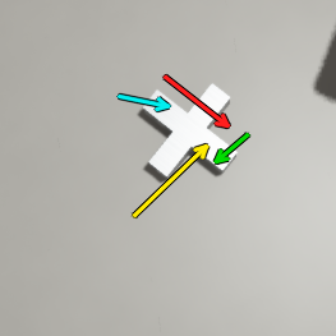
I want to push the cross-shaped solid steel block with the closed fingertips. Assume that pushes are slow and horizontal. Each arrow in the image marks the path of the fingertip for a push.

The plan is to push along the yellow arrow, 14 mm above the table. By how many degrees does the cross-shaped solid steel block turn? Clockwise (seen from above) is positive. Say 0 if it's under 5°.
-28
